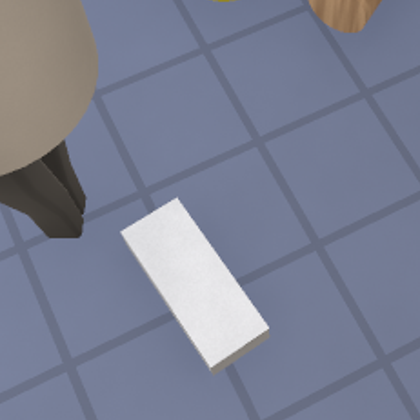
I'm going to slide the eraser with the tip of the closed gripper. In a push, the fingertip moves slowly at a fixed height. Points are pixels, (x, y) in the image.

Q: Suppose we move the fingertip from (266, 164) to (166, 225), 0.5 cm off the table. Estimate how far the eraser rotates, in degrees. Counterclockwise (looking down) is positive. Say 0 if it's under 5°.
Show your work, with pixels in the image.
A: In the image, it goes mostly left.
The center of mass is at (194, 284).
The push's line passes above the center of mass.
Pushing left, above the center of mass, turns it counterclockwise.
Answer: 25
